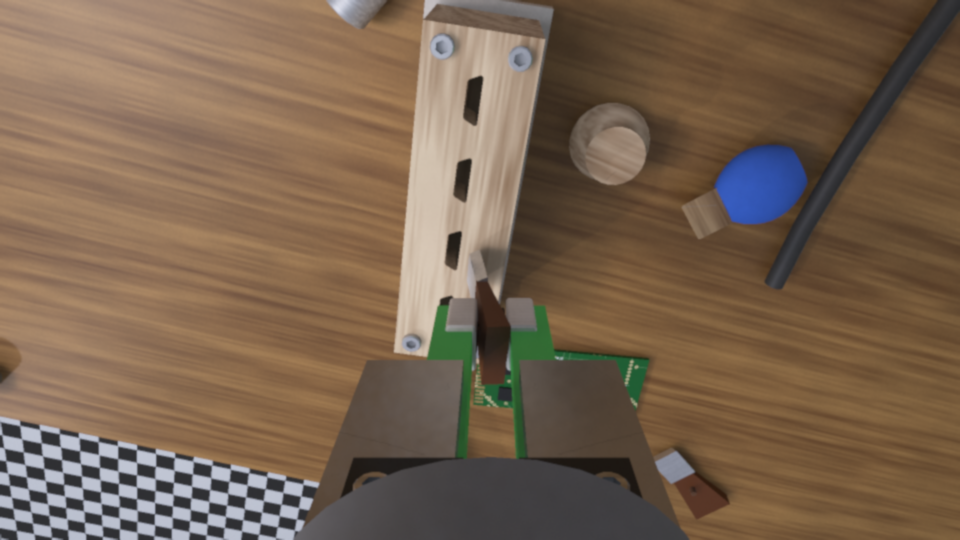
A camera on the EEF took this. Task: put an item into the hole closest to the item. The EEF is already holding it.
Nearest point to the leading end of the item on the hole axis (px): (452, 253)
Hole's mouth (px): (452, 250)
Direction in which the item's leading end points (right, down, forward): [-0.15, -0.51, 0.84]

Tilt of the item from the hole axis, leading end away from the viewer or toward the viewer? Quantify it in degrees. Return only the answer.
Toward, 0.5 deg

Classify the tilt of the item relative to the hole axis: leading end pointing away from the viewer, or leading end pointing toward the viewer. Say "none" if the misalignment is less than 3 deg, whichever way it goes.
none
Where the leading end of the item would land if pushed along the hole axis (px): (473, 264)

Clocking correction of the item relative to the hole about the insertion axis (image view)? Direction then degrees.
CW 3.6 deg

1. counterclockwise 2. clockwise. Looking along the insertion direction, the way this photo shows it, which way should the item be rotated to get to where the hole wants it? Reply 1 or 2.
2

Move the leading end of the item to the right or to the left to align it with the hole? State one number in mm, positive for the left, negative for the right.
6.7

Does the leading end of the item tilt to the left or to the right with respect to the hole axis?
Left

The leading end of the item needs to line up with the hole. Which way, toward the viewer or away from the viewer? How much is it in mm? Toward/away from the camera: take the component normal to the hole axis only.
Toward, 3.7 mm

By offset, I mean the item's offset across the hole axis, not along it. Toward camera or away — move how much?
3.7 mm toward the camera.
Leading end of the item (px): (473, 267)
